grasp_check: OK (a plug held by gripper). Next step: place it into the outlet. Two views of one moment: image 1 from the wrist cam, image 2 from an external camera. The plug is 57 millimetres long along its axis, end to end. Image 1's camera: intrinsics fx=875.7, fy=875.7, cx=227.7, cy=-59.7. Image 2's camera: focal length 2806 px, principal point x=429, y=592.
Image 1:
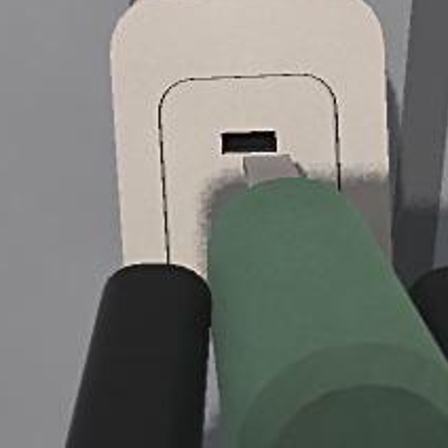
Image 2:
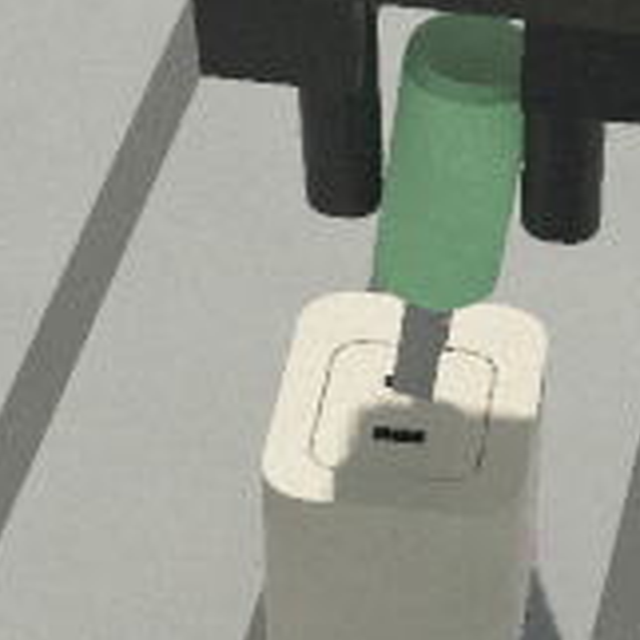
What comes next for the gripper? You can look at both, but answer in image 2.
Tilt the plug's tail end 6° left, pivoting on its leading end. Twist it 3° counterclockwise, as seen from its tail end. Shift the plug 2.1 mm left. Then slide it straight in.
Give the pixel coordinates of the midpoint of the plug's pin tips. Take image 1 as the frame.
x=266, y=205
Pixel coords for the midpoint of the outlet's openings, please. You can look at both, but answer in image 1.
x=251, y=184
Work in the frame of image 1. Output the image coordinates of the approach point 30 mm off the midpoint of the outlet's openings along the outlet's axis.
x=249, y=283
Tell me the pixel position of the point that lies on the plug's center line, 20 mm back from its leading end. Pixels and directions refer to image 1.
x=288, y=272
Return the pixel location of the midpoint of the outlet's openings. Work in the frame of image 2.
x=404, y=409
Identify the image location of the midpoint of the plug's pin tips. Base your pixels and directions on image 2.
x=418, y=369
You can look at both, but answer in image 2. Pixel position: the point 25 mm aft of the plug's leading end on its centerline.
x=441, y=235
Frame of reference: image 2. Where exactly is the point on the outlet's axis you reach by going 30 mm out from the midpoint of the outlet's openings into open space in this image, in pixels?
x=407, y=248
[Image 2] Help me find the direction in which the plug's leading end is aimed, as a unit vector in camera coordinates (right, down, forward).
[-0.14, 0.72, 0.68]
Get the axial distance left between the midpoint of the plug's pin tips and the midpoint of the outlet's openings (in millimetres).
7.9 mm
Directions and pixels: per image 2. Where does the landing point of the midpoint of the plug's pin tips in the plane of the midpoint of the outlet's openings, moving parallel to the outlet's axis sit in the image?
x=417, y=410
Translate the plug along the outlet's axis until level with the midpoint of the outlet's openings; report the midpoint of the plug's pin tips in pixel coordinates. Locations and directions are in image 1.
x=265, y=184
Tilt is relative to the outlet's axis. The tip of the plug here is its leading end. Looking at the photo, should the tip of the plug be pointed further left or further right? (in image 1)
It should be pointed further right.
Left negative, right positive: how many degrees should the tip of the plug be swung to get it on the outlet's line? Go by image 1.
6°
